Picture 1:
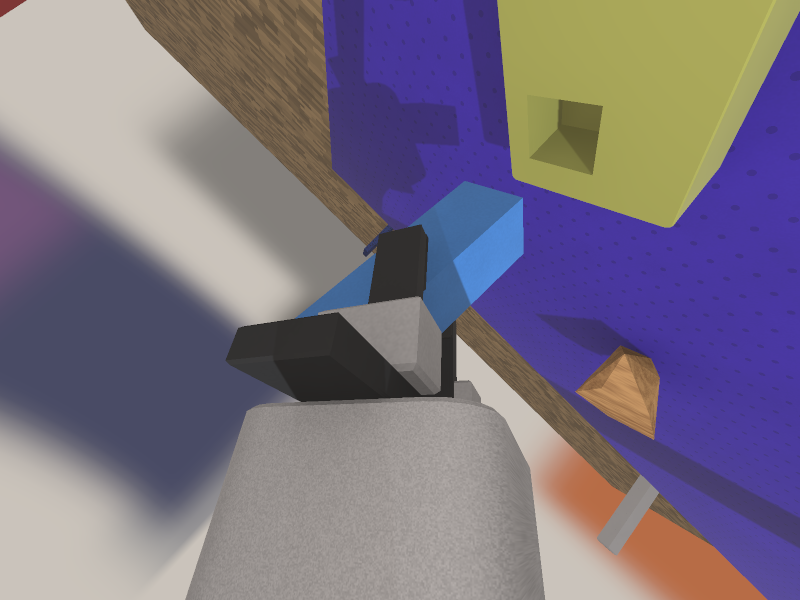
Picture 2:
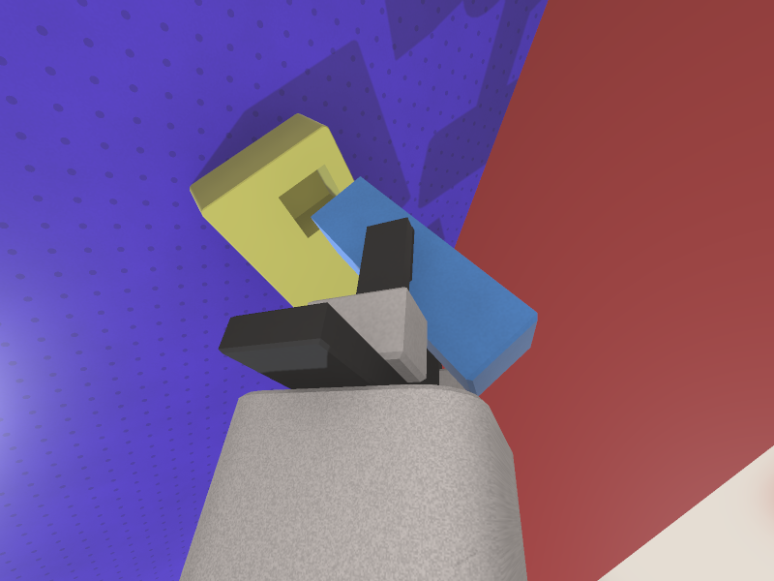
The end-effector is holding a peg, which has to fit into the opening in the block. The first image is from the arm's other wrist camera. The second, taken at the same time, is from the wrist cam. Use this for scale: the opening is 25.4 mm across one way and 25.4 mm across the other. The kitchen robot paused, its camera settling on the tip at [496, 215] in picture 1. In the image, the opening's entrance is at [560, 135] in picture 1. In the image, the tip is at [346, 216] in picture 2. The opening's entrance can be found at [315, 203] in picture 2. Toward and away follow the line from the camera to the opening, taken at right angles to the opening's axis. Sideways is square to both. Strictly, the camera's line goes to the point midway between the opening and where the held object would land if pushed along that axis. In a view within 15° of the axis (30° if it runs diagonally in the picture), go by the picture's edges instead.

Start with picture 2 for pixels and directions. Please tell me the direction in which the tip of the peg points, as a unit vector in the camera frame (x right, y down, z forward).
[-0.59, -0.61, 0.53]
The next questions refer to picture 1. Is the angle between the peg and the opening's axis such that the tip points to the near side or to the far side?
Far side
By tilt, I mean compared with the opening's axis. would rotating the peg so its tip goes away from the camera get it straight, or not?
no
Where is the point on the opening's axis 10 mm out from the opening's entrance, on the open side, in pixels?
[542, 154]
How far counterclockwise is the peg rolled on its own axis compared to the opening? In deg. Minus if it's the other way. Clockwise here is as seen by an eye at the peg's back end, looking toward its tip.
4
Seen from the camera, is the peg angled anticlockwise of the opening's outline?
Yes
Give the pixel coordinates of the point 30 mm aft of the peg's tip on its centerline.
[437, 268]
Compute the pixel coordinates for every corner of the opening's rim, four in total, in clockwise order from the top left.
[527, 94], [602, 105], [592, 175], [529, 158]
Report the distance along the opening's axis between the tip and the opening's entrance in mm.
34.0 mm
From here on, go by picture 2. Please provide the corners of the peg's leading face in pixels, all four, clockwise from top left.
[312, 215], [357, 178], [376, 216], [337, 248]
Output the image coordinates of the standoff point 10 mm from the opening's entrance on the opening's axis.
[325, 210]
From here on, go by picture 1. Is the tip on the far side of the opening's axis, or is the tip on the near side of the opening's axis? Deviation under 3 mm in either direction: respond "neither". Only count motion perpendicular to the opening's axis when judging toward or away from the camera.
Far side
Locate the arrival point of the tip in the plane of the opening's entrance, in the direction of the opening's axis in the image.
[554, 153]
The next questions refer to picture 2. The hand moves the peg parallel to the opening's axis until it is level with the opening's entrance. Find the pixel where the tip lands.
[311, 187]
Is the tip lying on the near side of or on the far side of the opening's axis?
Near side
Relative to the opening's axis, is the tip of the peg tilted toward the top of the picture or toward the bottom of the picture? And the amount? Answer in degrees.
Up, 3°
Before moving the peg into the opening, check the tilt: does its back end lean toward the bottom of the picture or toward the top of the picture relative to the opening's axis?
Down
